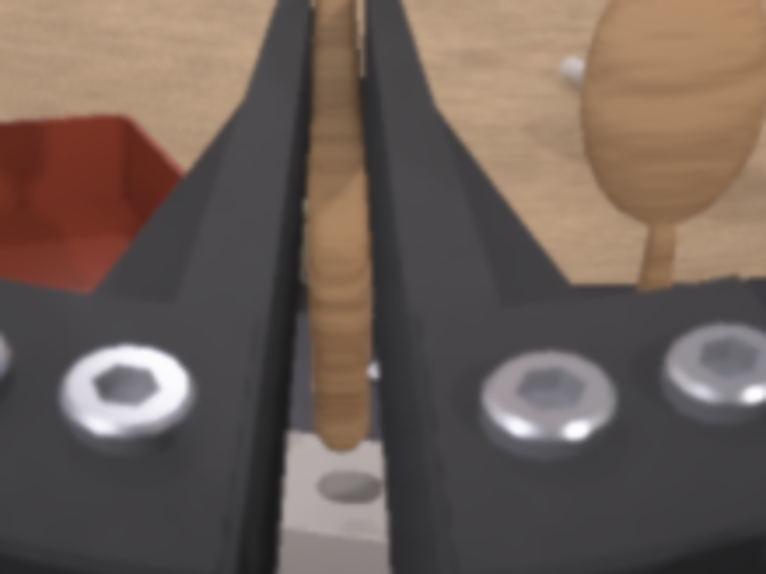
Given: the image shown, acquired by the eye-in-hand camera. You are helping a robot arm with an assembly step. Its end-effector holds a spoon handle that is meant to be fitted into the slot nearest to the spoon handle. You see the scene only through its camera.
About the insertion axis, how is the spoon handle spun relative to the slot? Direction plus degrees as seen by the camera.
CCW 11°
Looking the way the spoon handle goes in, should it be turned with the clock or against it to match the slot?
With it
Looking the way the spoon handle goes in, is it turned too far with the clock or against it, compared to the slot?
Against it
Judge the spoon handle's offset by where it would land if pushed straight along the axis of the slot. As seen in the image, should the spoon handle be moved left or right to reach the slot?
Right
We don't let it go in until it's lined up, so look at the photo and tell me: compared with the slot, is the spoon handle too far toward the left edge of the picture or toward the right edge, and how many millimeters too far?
Toward the left edge, 2 mm
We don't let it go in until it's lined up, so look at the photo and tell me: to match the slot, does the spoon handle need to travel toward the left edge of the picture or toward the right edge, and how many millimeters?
Toward the right edge, 2 mm
